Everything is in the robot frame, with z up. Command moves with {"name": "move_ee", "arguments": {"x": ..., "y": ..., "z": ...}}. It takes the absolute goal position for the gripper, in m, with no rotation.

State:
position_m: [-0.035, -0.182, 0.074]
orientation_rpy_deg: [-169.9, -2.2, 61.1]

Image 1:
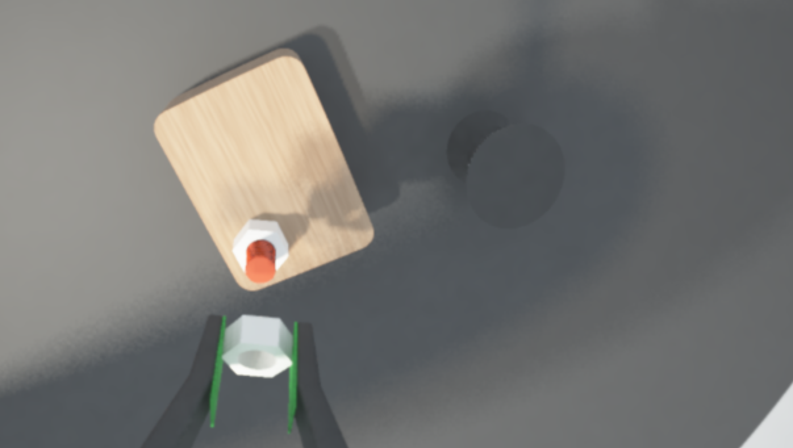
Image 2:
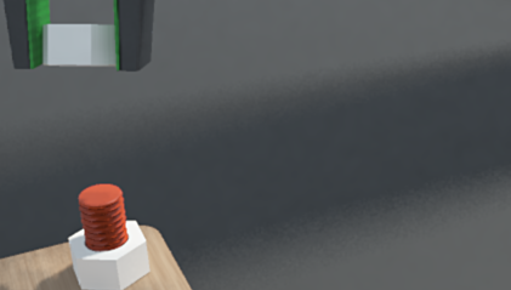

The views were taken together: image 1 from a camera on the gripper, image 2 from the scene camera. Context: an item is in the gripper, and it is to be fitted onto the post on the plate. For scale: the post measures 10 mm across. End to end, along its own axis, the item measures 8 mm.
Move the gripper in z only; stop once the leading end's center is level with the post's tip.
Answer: {"name": "move_ee", "arguments": {"x": -0.035, "y": -0.182, "z": 0.044}}
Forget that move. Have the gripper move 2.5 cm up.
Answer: {"name": "move_ee", "arguments": {"x": -0.035, "y": -0.182, "z": 0.099}}
